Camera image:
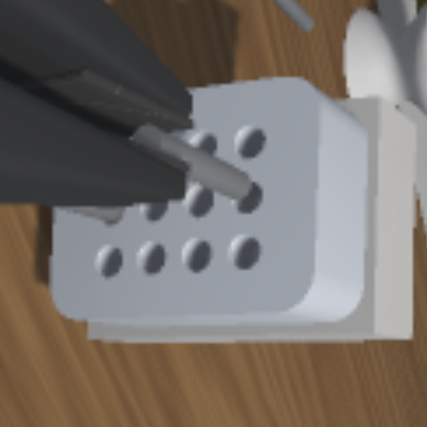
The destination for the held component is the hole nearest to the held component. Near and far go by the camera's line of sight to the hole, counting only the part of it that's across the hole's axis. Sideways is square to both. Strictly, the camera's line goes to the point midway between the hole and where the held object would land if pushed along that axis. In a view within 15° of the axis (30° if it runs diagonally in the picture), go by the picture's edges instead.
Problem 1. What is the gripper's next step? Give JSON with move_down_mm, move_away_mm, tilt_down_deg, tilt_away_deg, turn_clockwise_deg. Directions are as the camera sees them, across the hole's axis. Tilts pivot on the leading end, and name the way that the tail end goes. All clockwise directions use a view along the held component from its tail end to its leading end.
{"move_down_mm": 1.1, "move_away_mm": 2.9, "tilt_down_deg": 1, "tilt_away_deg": 4, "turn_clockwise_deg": 0}
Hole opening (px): (246, 196)
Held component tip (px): (237, 185)
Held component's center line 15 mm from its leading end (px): (194, 164)
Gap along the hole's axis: 8.6 mm
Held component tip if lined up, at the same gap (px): (220, 186)
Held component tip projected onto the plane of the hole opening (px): (263, 195)
